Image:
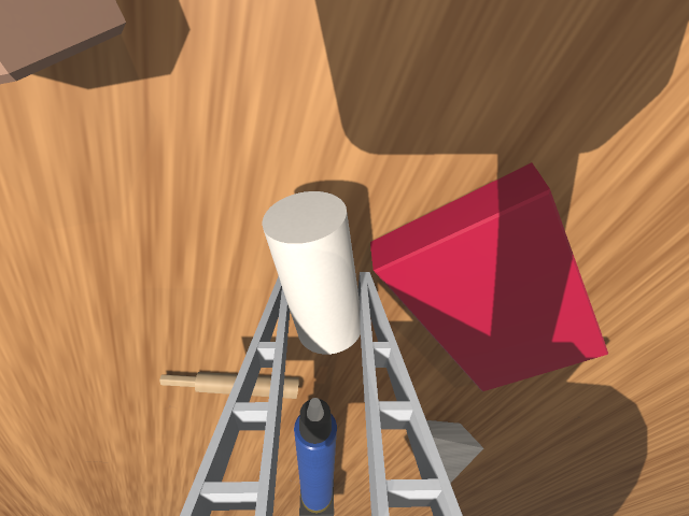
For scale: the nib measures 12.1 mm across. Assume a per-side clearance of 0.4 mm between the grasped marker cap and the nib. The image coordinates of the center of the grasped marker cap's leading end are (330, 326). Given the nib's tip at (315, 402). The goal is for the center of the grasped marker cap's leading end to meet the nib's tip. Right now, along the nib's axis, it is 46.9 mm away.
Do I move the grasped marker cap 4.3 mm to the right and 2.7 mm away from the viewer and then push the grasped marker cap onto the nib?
Not yet. That move goes the wrong way. Tilt the grasped marker cap's back end 9° to the right, pivoting on its leading end. Move the grasped marker cap 4.3 mm to the left and 2.7 mm away from the viewer. Then slide it straight on.
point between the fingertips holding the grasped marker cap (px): (325, 280)
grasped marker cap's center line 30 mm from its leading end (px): (309, 235)
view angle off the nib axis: 26°
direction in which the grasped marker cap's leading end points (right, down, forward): [0.12, 0.73, 0.68]
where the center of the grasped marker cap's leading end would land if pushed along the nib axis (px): (327, 410)
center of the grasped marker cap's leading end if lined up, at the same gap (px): (313, 318)
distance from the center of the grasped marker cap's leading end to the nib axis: 5.0 mm
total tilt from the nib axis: 9°
